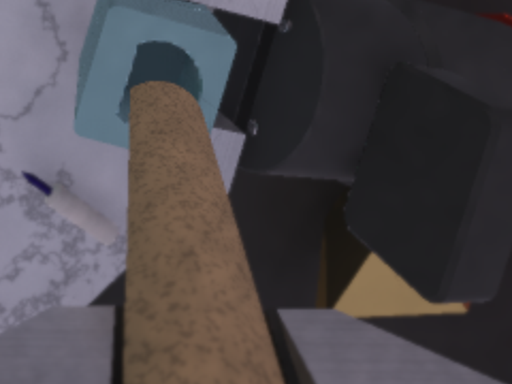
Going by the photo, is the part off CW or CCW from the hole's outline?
It's off 16° CCW.

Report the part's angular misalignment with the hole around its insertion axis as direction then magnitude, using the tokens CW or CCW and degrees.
CCW 16

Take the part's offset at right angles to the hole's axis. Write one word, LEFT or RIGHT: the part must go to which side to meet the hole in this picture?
RIGHT

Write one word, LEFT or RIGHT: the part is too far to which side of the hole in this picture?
LEFT

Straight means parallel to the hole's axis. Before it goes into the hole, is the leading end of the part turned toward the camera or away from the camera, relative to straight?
away

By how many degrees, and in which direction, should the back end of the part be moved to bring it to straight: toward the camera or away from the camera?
2°, away from the camera

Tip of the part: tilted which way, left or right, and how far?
3° to the right

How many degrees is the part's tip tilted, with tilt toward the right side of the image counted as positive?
3°

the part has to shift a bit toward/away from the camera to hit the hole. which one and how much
away, 1.3 mm
